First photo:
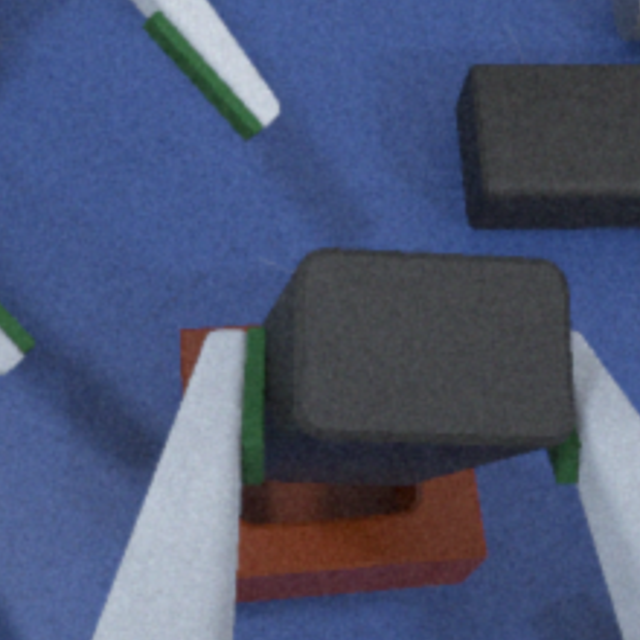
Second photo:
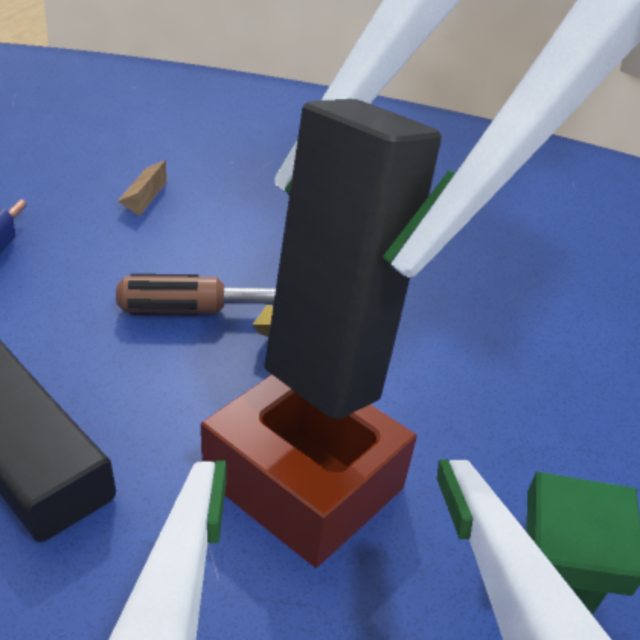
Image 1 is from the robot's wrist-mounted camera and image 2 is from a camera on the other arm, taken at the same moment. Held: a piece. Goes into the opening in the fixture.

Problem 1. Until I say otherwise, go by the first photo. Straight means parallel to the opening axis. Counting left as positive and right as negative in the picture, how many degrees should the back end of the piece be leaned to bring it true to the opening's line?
6°
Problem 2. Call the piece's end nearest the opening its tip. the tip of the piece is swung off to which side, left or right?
left
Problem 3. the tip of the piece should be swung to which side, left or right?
right
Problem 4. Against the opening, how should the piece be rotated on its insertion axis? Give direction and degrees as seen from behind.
Anticlockwise 5°
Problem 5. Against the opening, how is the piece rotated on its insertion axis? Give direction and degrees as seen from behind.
Clockwise 5°
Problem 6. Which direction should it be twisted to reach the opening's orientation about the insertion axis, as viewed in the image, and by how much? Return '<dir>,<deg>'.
counterclockwise,5
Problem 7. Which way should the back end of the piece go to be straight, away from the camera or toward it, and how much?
Away from the camera, 8 degrees.
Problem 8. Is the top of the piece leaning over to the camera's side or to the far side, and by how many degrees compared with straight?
To the camera's side, 8 degrees.
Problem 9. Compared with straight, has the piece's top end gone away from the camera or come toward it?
Toward
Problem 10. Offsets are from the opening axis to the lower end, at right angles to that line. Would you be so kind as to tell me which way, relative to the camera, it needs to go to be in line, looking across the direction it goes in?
Toward the camera
